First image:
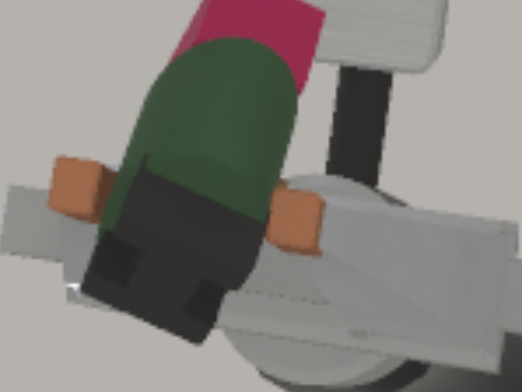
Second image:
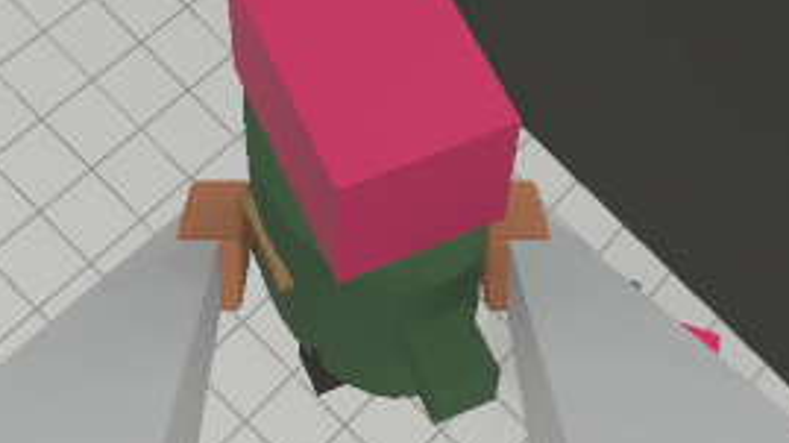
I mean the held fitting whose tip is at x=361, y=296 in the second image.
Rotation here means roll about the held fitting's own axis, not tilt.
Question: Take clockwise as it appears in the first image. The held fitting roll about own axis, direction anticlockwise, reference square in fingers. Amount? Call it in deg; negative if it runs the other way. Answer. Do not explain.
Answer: -23.8

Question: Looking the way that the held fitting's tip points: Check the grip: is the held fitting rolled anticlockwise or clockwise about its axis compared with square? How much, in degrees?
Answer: anticlockwise, 23.8 deg

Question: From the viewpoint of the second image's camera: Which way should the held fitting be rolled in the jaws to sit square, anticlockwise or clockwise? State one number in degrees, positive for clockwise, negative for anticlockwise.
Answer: 23.8

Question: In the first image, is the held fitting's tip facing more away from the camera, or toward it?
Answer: toward
